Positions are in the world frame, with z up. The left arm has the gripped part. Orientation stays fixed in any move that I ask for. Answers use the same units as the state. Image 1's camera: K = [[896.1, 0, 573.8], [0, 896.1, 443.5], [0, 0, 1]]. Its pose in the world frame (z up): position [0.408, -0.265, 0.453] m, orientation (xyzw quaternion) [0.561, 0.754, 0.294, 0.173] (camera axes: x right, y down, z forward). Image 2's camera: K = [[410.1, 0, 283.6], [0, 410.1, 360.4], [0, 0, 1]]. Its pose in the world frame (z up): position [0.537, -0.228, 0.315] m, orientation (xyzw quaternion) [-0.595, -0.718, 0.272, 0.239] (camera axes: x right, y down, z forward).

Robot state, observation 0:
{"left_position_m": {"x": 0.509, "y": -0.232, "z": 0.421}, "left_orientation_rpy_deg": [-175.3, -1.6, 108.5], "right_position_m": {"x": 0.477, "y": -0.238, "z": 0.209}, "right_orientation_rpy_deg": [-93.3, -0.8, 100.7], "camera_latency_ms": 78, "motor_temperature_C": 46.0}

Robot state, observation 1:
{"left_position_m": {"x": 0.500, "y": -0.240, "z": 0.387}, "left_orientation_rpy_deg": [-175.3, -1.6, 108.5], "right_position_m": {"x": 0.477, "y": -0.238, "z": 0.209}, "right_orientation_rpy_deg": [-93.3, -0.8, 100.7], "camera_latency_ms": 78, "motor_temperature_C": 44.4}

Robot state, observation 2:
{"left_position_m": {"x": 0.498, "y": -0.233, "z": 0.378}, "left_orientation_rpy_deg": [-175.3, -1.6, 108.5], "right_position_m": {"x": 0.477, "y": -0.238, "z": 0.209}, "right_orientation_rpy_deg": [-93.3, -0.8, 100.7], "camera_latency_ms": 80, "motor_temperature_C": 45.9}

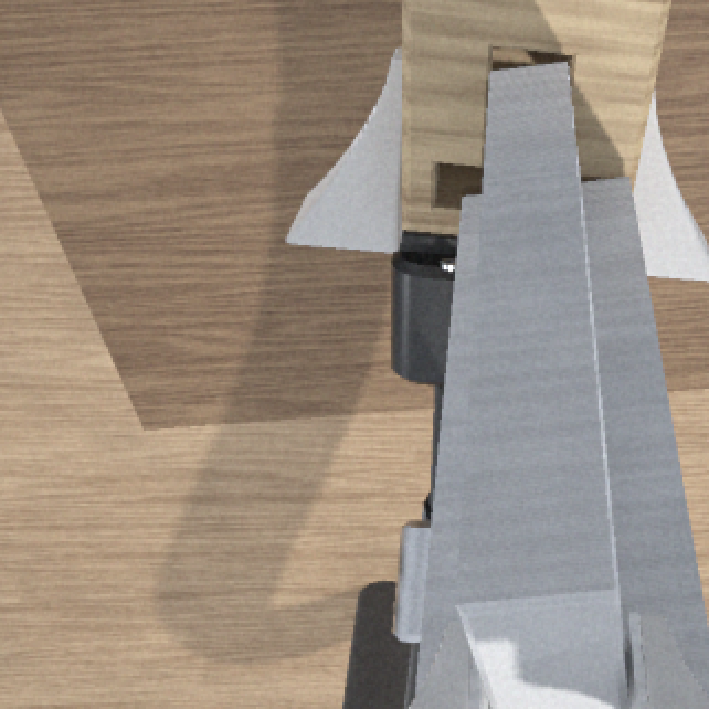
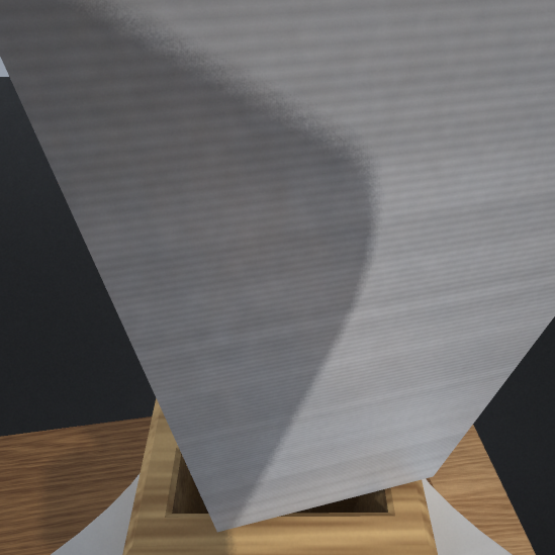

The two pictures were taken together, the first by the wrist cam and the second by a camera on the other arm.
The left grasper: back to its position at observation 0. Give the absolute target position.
{"x": 0.509, "y": -0.232, "z": 0.421}

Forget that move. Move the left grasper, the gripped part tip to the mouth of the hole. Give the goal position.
{"x": 0.498, "y": -0.237, "z": 0.375}

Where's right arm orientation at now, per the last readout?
[-93.3, -0.8, 100.7]
